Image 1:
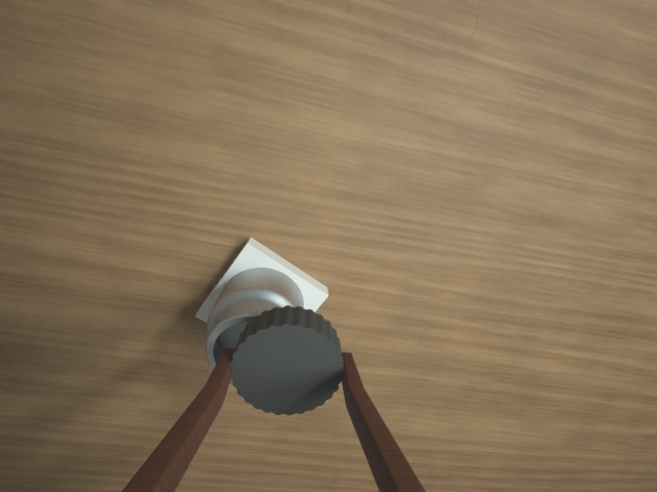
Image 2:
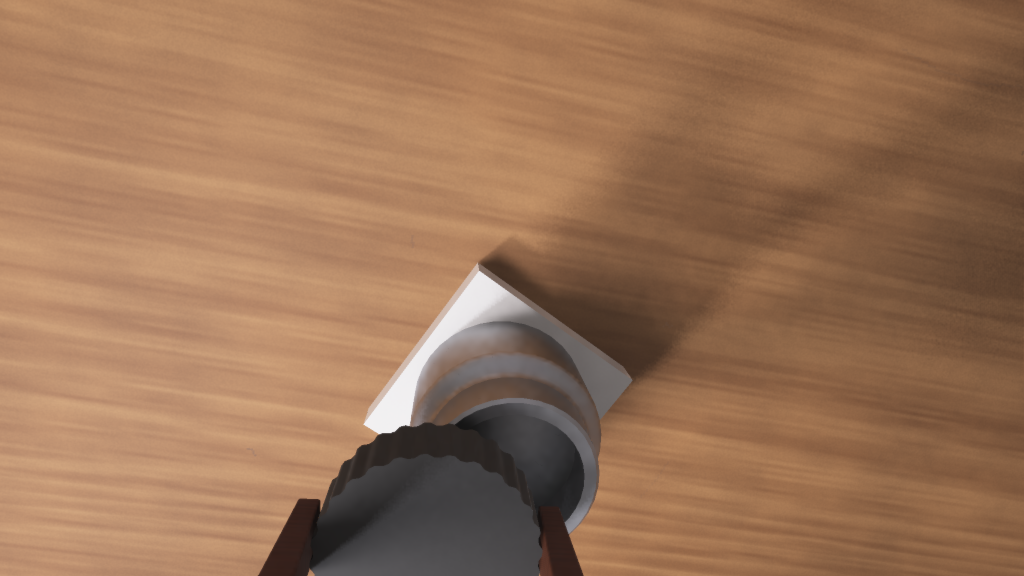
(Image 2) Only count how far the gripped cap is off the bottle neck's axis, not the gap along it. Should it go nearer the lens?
Yes

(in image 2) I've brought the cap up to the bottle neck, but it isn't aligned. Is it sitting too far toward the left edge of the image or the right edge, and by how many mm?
The left edge, 22.8 mm
